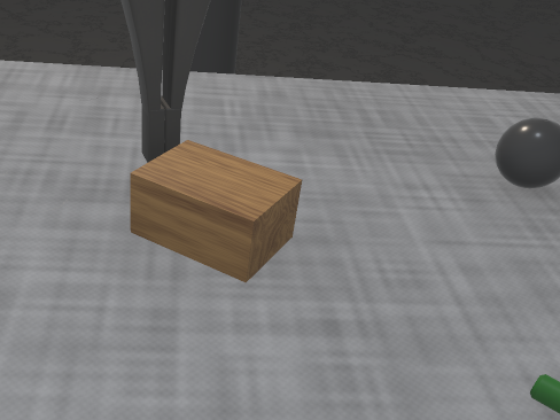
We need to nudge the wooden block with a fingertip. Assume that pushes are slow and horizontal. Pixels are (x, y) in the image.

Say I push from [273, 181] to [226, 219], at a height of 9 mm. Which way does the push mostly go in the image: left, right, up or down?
left

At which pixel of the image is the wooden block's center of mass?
[214, 206]

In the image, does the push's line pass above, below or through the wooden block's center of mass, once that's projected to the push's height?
Below it

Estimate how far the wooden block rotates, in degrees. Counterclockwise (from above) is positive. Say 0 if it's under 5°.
-34
